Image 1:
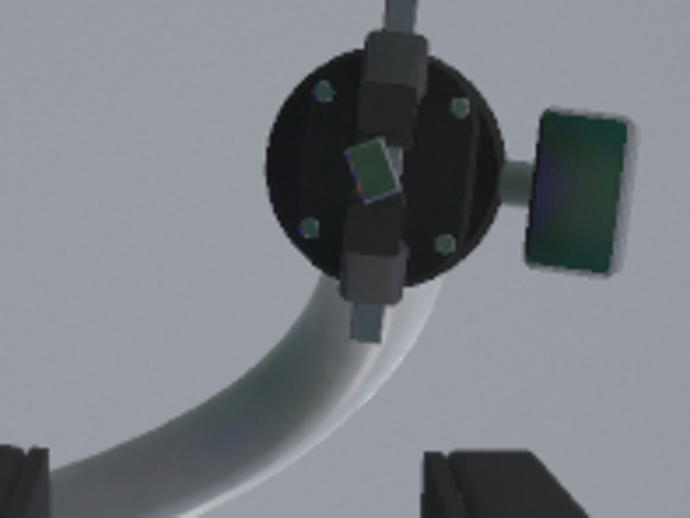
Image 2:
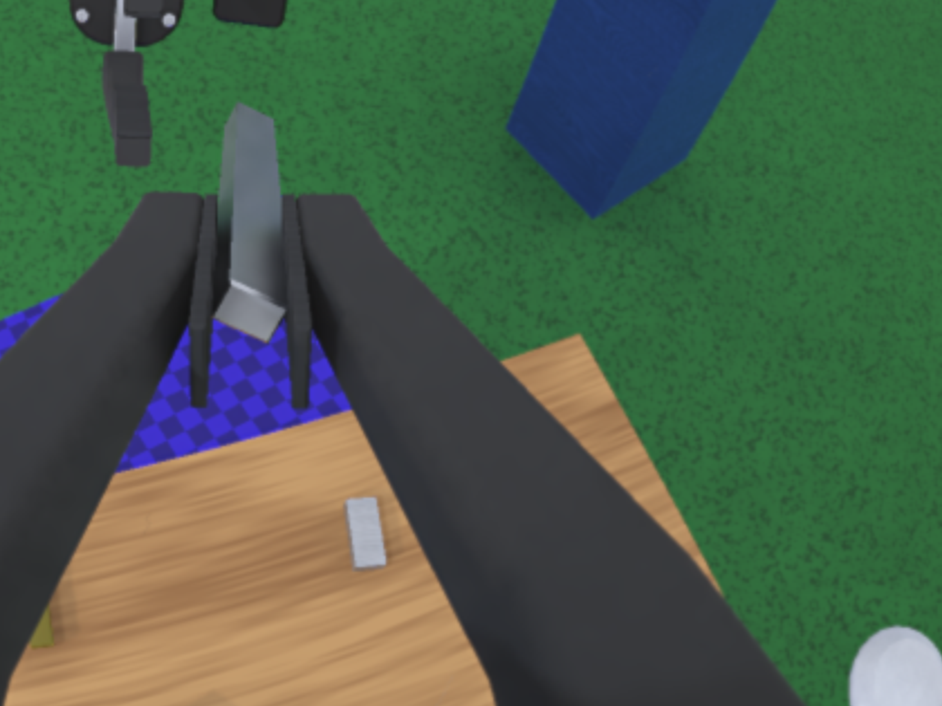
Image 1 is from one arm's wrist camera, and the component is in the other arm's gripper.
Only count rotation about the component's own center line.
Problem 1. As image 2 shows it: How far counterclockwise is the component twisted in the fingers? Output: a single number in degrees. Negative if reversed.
-27
